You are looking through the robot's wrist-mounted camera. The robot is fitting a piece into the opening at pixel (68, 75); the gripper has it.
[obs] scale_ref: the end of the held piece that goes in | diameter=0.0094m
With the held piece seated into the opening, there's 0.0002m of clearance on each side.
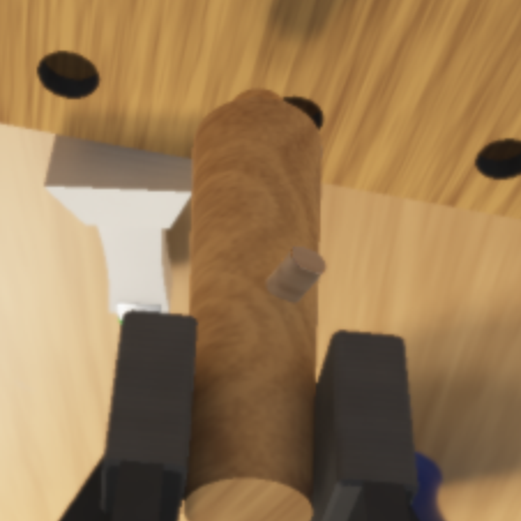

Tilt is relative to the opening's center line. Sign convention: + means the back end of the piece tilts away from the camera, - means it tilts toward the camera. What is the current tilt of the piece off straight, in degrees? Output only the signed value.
-4.4
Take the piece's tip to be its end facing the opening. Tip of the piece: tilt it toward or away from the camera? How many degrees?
Toward, 4.4°
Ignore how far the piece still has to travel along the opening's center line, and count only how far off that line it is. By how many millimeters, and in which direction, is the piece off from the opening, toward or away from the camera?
5.3 mm toward the camera
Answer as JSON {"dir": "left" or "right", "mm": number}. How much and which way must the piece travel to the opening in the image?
{"dir": "left", "mm": 29.8}
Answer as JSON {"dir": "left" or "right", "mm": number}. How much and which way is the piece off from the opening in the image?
{"dir": "right", "mm": 29.8}
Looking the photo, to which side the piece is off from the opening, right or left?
Right
